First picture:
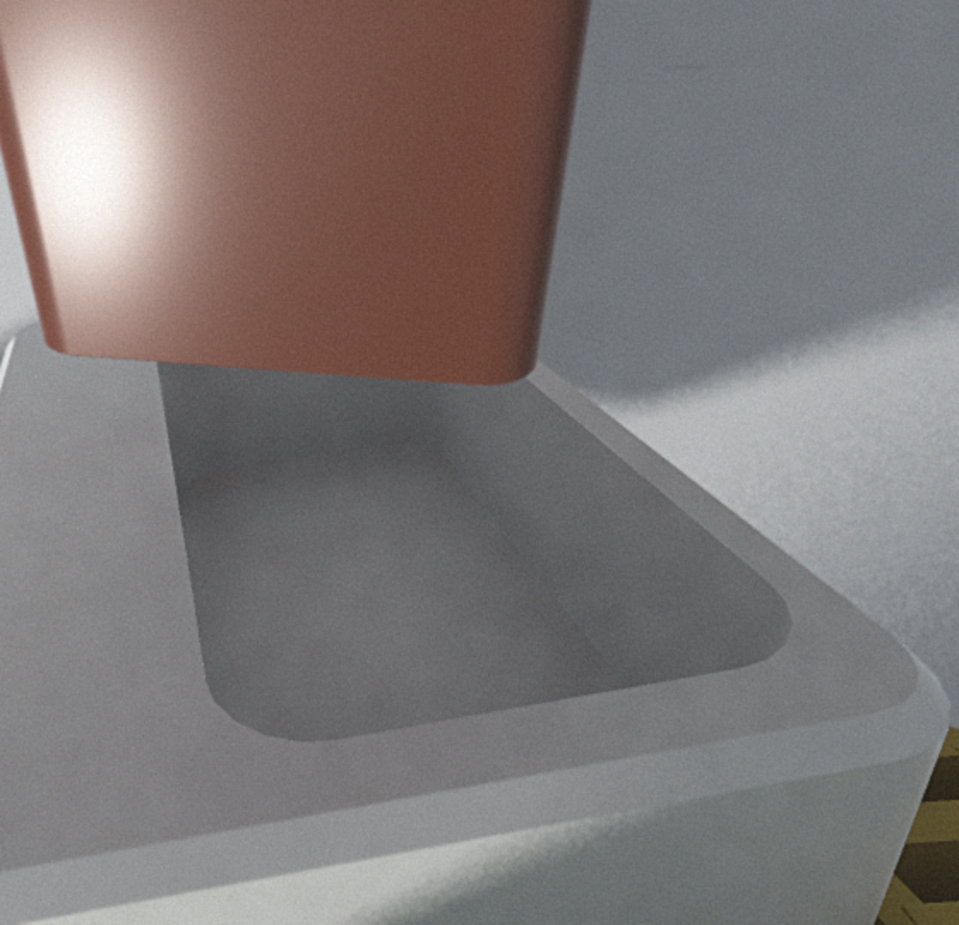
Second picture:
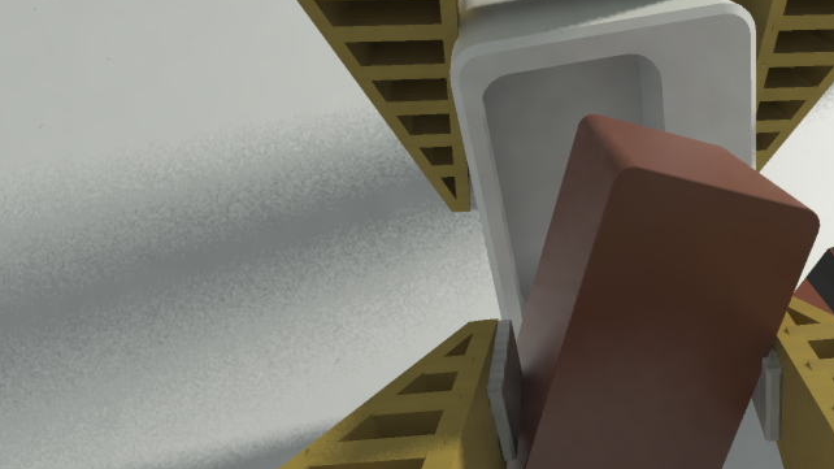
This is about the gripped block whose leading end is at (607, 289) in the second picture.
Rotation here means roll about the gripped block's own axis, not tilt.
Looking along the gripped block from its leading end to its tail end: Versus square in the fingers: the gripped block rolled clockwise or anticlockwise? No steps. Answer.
anticlockwise

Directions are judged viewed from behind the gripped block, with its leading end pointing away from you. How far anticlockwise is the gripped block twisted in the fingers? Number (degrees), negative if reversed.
-22.9

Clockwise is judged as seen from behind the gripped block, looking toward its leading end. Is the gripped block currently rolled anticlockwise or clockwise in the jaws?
clockwise

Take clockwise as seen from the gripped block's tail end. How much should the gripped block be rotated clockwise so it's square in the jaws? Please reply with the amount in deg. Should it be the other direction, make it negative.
-22.9
